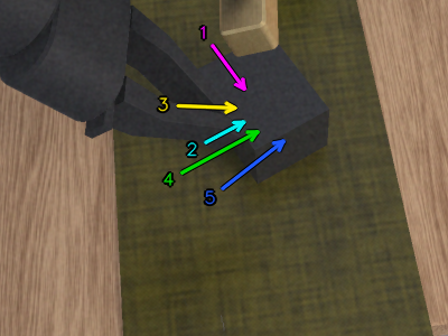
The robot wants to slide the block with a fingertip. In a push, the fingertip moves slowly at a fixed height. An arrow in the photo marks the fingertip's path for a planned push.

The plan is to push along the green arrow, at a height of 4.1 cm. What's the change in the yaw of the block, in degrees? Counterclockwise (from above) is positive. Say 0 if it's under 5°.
19
